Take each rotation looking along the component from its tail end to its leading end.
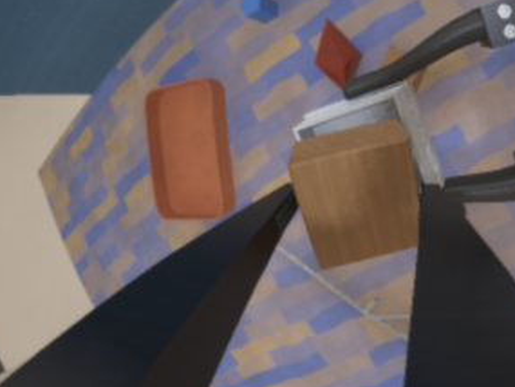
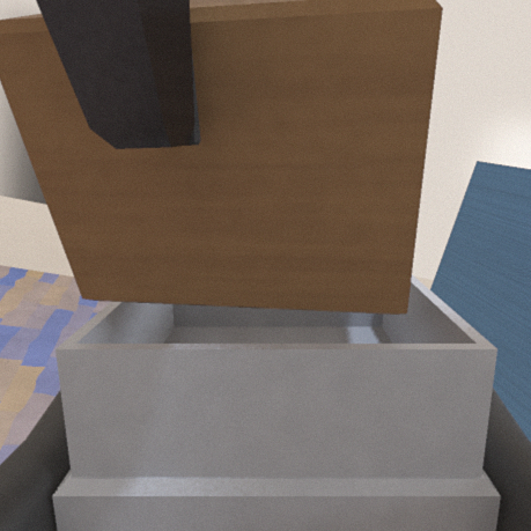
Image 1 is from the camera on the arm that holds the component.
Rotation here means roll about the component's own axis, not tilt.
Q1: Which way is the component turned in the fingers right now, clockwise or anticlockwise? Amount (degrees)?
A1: Anticlockwise, 9°

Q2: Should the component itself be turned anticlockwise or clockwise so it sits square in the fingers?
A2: Clockwise
